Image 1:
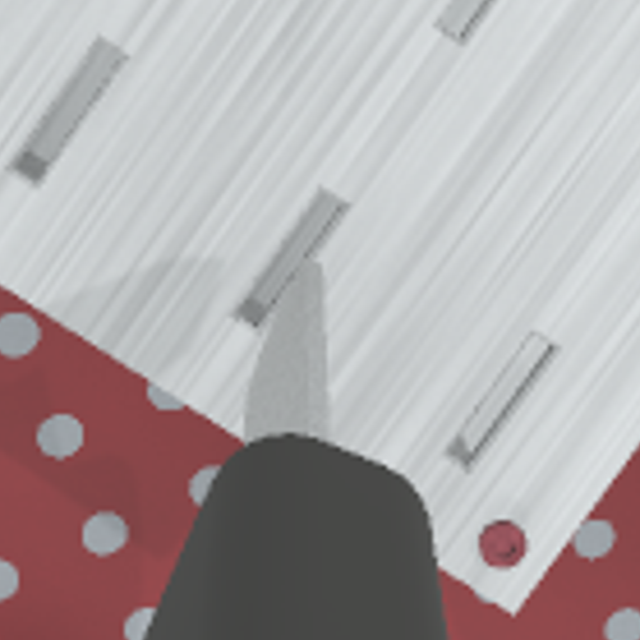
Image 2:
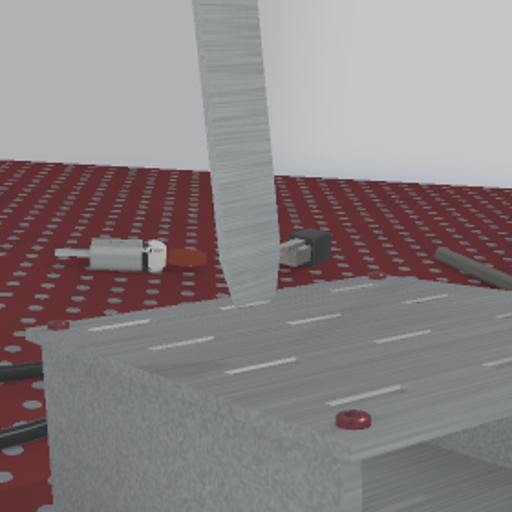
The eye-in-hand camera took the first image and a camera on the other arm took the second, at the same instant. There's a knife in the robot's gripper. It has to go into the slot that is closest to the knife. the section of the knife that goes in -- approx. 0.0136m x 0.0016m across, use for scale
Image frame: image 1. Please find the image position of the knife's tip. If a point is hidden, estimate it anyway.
[284, 305]
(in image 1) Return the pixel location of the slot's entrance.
[289, 260]
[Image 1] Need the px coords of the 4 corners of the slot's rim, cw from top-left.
[322, 191], [344, 206], [257, 329], [235, 314]
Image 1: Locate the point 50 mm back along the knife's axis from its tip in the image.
[281, 492]
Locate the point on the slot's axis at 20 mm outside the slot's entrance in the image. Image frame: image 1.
[302, 310]
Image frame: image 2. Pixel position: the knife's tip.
[255, 301]
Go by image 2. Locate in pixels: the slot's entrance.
[266, 365]
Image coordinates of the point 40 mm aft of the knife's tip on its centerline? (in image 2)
[231, 55]
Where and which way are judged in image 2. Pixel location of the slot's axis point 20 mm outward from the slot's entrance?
[263, 249]
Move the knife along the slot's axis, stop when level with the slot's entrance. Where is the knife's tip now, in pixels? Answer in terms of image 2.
[257, 367]
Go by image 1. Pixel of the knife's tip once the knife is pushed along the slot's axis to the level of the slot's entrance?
[278, 277]
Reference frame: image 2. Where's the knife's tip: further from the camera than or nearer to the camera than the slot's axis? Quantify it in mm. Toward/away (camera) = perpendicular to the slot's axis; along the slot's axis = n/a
nearer, 1.2 mm
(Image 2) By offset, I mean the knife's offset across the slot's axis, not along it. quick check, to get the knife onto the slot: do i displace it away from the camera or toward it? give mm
away from the camera, 1.2 mm
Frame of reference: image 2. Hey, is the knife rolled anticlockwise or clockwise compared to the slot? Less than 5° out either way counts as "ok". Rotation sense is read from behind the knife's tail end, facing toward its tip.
anticlockwise
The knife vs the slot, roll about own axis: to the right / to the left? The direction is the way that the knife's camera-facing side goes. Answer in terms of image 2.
right
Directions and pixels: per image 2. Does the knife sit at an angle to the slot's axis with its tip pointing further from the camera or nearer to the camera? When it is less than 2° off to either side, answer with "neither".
neither
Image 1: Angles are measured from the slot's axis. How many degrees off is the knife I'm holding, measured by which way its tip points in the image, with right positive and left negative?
3.5°
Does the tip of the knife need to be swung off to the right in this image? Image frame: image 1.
No.
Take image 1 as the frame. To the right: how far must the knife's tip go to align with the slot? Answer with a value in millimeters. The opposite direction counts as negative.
1.1
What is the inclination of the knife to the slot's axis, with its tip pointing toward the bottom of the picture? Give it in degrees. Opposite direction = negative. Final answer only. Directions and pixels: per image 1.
-1.7
